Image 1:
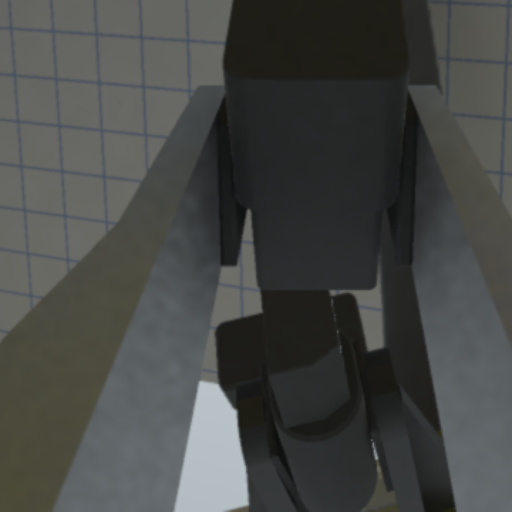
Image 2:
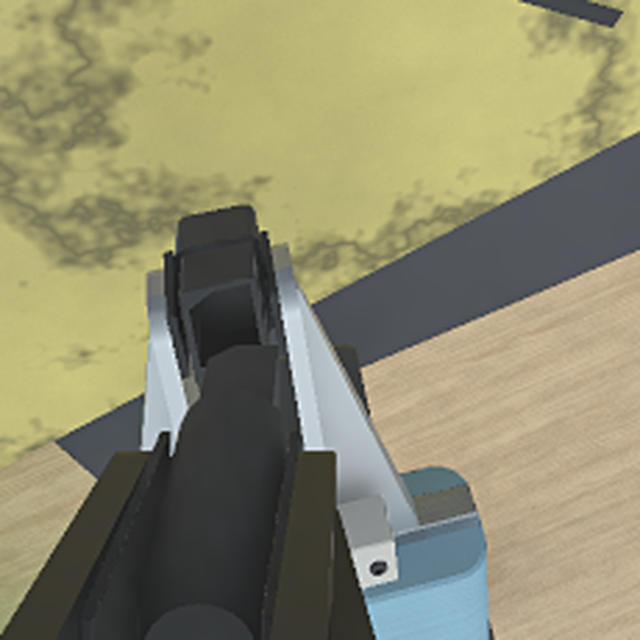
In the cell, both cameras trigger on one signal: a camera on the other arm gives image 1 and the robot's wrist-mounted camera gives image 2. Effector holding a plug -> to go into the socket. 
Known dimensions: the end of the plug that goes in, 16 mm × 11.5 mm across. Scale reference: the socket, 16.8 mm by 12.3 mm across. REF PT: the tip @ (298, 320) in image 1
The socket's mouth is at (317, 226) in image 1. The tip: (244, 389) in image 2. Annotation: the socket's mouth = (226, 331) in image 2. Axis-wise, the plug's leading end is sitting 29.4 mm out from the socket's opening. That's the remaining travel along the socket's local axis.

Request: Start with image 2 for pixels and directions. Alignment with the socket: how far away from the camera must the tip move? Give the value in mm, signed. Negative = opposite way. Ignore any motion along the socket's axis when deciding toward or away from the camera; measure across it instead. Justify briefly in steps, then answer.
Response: Tip at (244, 389), socket at (226, 331)
Gap along the axis ≈ 29.4 mm
Pushed straight in, it lands at (239, 310)
Its miss has a component of 19.3 px closer to the camera
Scale that way ≈ 4.95 px/mm
Offset = 19.3 / 4.95 = 3.9 mm
Answer: 3.9
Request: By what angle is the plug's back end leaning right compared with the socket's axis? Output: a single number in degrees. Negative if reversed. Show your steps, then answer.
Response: Tip at (244, 389)
30 mm back along its center line: (224, 519)
If it were straight, that would be at (252, 506)
The difference has a component of 29.1 px left
At about 7.62 px/mm, that's 29.1 / 7.62 = 3.8 mm
Its back end leans asin(3.8 / 30) = 7° that way, so its tip points right
Answer: -7
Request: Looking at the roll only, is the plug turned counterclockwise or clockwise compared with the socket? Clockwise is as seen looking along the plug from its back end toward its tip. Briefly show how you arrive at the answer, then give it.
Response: Across its tip, its midline runs from (209, 390) to (279, 389)
Matched to the socket, that would run from (209, 395) to (279, 383)
So it's rolled about 9° clockwise
Answer: Clockwise
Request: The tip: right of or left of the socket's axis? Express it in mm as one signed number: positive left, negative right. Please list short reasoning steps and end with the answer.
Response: Tip at (244, 389), socket at (226, 331)
Gap along the axis ≈ 29.4 mm
Pushed straight in, it lands at (239, 310)
Its miss has a component of 14.2 px right
Scale that way ≈ 5.23 px/mm
Offset = 14.2 / 5.23 = 2.7 mm
Answer: -2.7
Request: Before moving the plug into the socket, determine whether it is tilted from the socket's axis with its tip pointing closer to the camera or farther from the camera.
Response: Closer
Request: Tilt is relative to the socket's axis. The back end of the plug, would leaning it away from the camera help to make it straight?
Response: No
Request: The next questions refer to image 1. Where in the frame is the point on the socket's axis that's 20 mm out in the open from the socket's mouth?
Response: (318, 308)
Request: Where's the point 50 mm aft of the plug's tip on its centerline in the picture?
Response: (335, 463)
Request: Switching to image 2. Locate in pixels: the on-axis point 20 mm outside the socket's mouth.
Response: (227, 384)
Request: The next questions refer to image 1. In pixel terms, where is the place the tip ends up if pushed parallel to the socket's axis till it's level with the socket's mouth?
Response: (295, 204)
